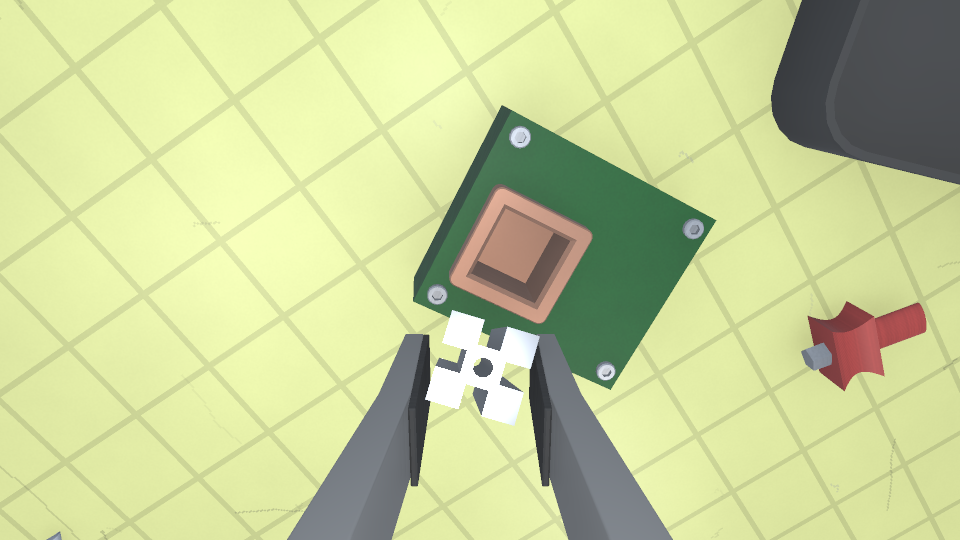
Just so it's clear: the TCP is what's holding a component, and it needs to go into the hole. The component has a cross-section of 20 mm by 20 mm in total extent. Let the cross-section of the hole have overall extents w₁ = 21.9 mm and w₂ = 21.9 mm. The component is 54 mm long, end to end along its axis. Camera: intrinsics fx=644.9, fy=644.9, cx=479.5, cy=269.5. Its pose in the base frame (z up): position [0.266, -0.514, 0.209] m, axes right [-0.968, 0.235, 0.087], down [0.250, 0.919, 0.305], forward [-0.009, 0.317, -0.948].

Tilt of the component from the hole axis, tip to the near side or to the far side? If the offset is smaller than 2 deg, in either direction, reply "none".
Far side
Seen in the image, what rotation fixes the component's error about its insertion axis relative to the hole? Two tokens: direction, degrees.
clockwise 9
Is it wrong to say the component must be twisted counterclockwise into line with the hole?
Yes
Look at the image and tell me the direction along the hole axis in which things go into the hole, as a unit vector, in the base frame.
[0.00, 0.00, -1.00]
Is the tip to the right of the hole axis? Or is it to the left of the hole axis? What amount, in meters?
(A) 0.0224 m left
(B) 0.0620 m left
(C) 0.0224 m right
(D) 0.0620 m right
A
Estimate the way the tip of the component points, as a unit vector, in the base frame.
[0.06, 0.40, -0.92]
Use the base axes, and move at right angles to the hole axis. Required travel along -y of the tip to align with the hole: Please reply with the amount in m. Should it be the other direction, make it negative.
+0.0251
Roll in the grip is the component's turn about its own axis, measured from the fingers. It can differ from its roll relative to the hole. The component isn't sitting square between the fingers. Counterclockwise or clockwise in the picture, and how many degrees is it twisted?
Clockwise, 17°
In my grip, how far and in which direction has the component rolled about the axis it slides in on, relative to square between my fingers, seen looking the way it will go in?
17° clockwise
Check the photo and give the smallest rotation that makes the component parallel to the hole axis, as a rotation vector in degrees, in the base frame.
[-23, 4, 0]
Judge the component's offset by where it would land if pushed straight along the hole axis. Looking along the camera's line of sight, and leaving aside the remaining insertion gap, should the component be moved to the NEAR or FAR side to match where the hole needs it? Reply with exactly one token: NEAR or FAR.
NEAR
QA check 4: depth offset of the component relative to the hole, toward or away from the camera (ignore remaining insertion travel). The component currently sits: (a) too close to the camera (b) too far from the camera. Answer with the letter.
b
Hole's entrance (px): [521, 258]
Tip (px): [473, 358]
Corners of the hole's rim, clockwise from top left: [506, 209], [571, 242], [535, 304], [471, 274]
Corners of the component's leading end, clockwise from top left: [451, 317], [515, 336], [496, 400], [431, 381]
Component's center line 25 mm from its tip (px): [477, 362]
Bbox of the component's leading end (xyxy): [431, 317, 515, 400]
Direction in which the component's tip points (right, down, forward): [-0.05, 0.10, 0.99]
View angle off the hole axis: 19 deg
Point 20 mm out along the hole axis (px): [532, 280]
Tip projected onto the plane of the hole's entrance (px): [472, 351]
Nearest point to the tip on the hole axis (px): [524, 263]
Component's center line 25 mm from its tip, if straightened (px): [481, 400]
